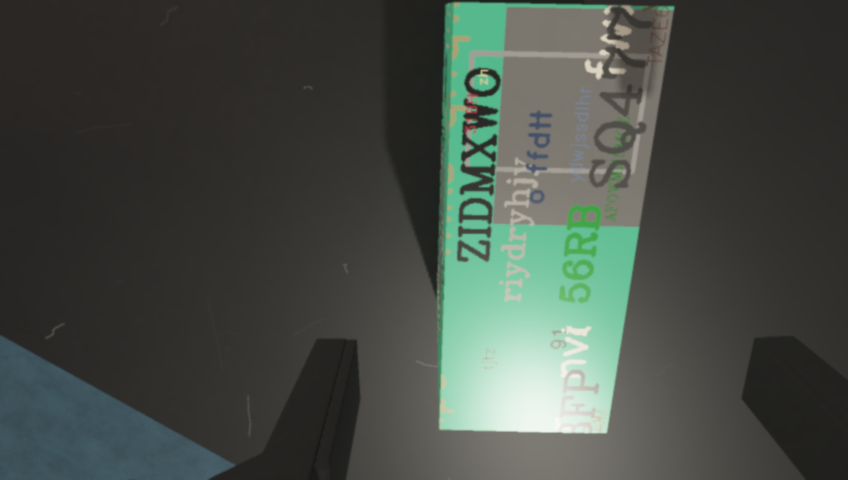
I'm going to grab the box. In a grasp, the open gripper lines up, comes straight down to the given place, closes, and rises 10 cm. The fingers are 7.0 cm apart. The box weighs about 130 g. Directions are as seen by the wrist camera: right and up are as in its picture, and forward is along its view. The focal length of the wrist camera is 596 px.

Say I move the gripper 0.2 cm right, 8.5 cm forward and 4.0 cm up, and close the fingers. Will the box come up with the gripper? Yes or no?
Yes
